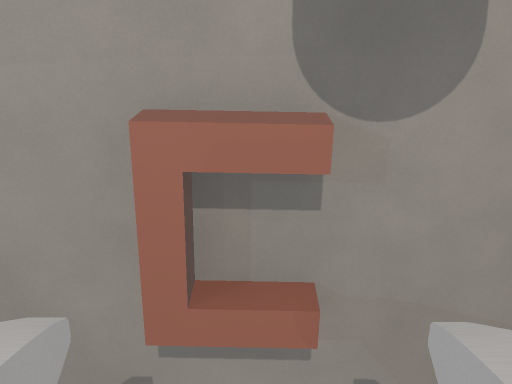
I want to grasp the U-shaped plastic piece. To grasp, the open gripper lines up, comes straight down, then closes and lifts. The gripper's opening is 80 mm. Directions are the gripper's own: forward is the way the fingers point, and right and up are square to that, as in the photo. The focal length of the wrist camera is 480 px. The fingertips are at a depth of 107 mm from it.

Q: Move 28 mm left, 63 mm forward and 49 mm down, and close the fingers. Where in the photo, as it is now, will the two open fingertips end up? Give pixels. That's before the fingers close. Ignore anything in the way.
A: [74, 334] and [284, 337]

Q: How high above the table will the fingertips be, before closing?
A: 10 mm

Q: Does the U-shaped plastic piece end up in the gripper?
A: No.

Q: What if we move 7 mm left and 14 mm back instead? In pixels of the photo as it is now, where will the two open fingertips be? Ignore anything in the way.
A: [8, 370] and [416, 375]

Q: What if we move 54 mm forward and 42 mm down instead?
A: [140, 335] and [363, 338]
